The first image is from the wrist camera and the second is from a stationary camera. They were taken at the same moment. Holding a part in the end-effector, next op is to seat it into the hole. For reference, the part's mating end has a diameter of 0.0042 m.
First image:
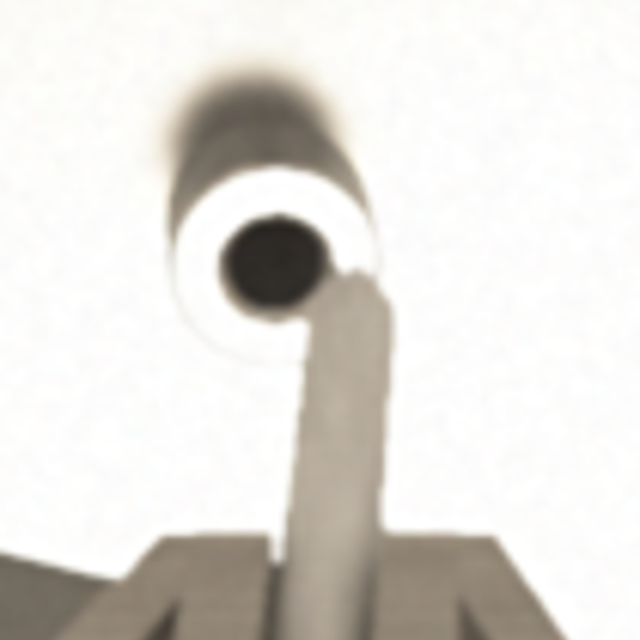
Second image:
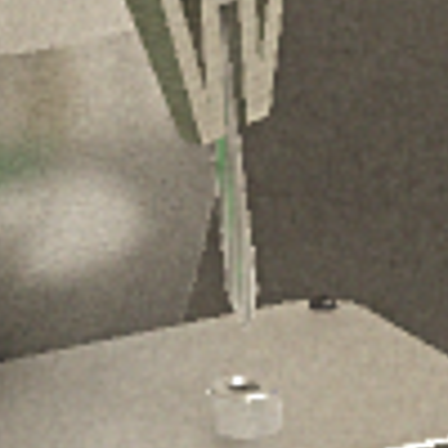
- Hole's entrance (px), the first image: (276, 268)
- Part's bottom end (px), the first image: (357, 268)
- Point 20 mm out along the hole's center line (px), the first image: (300, 434)
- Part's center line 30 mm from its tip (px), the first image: (331, 545)
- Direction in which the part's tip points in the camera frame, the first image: [0.00, -0.34, 0.94]
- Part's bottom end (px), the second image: (247, 330)
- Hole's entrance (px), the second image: (244, 385)
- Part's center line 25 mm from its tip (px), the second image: (227, 171)
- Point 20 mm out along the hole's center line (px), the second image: (238, 253)
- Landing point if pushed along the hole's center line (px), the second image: (249, 375)
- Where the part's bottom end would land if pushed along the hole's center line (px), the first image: (347, 216)
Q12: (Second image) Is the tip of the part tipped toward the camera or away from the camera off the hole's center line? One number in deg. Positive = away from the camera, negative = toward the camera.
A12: 4
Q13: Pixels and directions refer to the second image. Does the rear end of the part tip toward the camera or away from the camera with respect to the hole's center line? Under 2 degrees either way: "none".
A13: Toward
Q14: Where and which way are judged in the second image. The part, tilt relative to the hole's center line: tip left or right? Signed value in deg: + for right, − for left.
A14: 4
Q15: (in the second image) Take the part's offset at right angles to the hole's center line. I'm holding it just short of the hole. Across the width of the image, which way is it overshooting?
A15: To the right.
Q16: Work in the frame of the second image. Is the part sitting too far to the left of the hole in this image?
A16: No
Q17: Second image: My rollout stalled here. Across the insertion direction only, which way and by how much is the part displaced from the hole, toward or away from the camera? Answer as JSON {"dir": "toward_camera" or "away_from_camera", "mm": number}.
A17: {"dir": "away_from_camera", "mm": 4}
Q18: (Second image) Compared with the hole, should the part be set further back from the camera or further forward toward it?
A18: Further forward
